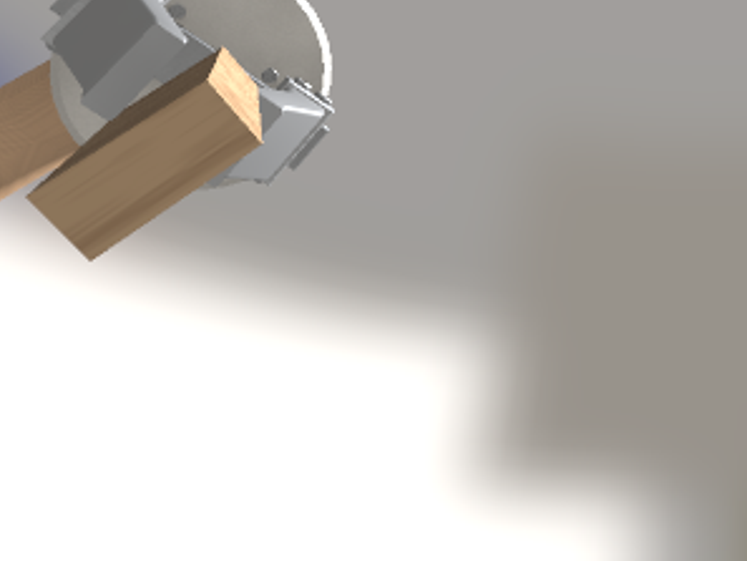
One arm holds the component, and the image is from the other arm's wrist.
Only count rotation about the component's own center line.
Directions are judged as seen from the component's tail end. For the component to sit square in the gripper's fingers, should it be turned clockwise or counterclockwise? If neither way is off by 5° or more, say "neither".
clockwise
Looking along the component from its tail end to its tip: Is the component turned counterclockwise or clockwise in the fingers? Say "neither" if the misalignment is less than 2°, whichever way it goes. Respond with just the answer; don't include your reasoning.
counterclockwise
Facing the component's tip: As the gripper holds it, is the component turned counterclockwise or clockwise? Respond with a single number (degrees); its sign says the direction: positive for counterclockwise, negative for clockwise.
-15
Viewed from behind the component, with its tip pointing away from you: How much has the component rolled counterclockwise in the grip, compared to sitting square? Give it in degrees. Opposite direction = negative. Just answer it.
15
